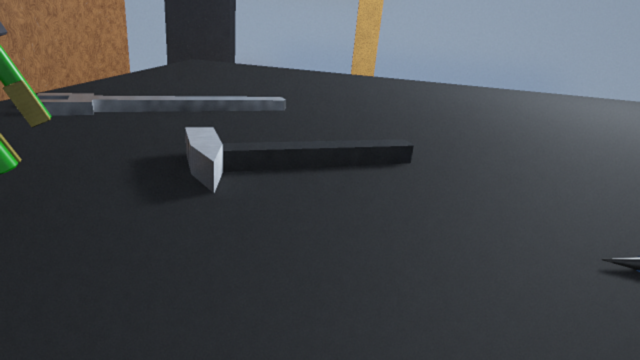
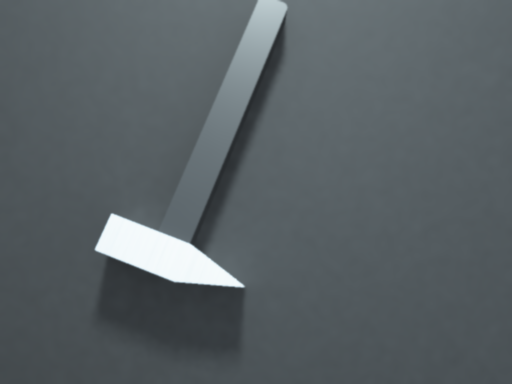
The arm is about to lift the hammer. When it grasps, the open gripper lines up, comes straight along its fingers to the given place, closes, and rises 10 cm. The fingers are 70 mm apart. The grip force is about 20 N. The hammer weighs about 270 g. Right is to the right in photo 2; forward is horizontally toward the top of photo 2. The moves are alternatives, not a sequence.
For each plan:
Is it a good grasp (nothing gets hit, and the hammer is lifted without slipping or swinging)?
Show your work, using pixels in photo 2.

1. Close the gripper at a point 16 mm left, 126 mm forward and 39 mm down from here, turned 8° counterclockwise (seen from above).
Open fingertips: (135, 214) and (248, 237)
Their height above the table: 2 mm
Way in: a finger hits the hammer at (117, 232).
Answer: No

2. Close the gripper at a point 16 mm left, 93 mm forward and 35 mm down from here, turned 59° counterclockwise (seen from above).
Open fingertips: (139, 323) and (235, 243)
Their height above the table: 6 mm
Way in: clear.
The fingers overlap it by 19 mm from their tips.
Width at the pads: 20 mm
Once gripped, the pads press on it about 15° from head-on.
Weight: about 270 g
Center of mass: (171, 237)
The pads can hold that.
Answer: Yes
